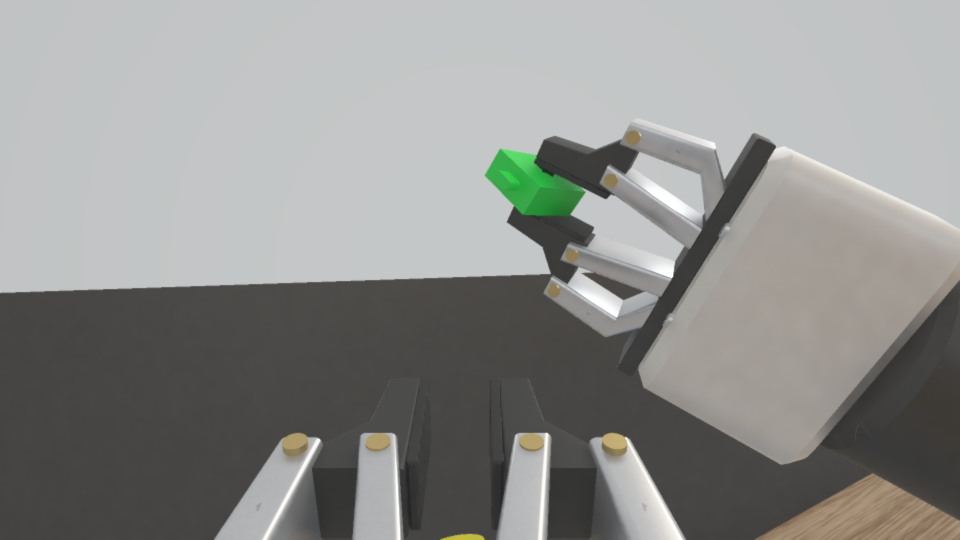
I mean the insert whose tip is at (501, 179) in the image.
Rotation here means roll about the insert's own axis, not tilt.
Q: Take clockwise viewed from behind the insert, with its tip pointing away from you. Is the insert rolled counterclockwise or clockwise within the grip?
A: counterclockwise
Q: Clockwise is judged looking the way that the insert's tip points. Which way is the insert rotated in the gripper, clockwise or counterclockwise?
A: counterclockwise
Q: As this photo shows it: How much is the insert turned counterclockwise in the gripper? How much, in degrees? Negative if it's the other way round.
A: -8
